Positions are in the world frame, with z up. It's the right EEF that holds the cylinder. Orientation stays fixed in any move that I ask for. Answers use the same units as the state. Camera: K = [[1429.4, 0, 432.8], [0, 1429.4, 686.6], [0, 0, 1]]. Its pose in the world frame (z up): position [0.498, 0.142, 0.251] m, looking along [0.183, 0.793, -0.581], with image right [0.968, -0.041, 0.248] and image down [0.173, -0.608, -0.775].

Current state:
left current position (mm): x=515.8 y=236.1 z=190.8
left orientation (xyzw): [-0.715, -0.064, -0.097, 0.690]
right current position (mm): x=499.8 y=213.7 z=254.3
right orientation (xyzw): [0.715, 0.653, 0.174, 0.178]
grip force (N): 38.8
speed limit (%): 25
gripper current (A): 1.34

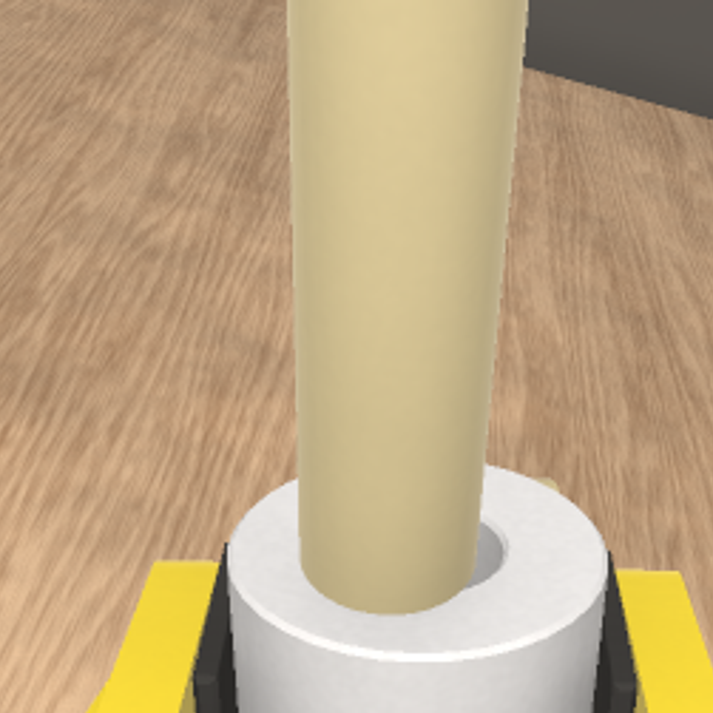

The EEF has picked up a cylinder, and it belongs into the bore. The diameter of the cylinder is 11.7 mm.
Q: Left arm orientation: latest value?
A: [-0.715, -0.064, -0.097, 0.690]
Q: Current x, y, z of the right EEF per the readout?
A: x=499.8 y=213.7 z=254.3
